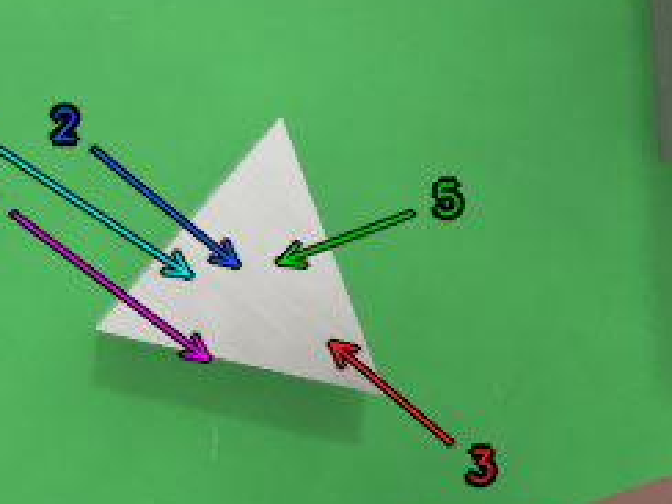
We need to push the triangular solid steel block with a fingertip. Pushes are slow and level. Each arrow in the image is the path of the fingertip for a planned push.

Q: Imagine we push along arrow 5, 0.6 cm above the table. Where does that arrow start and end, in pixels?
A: From (411, 213) to (280, 262)

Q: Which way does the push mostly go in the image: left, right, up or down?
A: left

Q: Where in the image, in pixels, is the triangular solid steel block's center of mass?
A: (248, 277)

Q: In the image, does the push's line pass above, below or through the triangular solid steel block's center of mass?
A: Through it

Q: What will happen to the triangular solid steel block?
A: It slides along with almost no turn.
